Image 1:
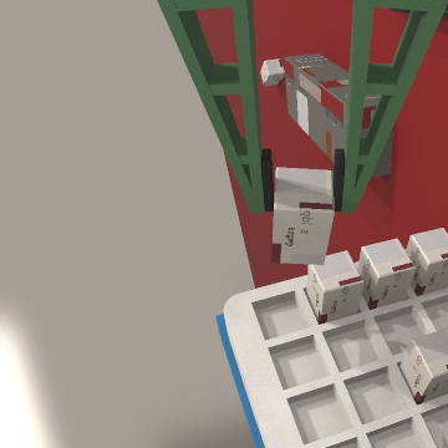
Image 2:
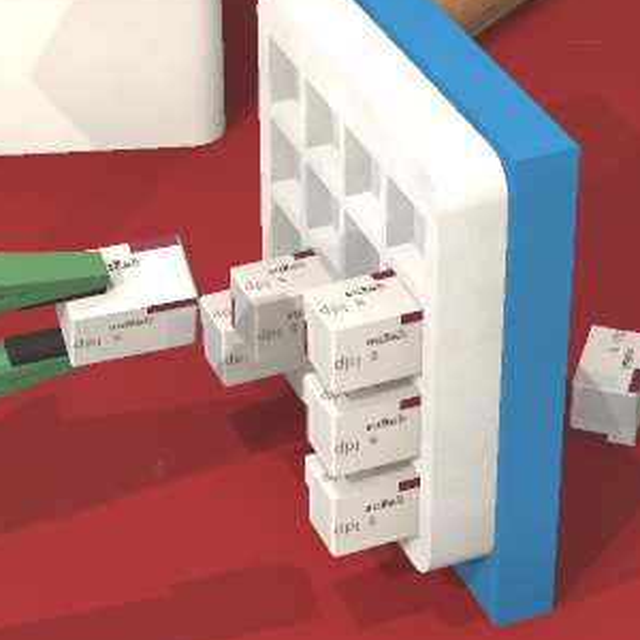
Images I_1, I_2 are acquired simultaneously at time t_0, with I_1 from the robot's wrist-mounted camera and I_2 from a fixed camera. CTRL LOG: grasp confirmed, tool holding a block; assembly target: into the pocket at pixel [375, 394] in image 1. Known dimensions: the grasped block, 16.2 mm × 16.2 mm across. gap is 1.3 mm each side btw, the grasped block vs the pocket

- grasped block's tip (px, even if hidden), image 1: (297,243)
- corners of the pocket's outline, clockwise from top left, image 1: (342,380), (388,365), (408,408), (362,425)
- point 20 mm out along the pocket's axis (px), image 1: (385,370)
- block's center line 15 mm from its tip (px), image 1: (301,213)
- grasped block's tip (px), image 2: (187,288)
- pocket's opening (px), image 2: (322,216)
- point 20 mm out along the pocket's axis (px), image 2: (240,235)
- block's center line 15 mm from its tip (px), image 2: (116,301)
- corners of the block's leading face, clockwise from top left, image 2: (179,237), (198,295), (195,338), (176,281)
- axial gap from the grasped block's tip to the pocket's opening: 46.8 mm
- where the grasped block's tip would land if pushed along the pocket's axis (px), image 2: (394,239)
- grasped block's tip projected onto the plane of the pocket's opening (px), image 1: (295,322)

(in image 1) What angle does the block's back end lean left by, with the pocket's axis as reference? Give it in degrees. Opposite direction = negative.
-3.7

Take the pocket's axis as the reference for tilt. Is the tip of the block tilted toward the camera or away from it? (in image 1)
away

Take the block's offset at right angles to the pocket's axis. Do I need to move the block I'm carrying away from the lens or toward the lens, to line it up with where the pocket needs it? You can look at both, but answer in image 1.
I need to move it toward the lens.

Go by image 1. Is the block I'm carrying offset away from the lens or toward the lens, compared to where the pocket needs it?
It's offset away from the lens.

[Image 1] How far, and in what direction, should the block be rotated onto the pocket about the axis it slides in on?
19.7 degrees counterclockwise
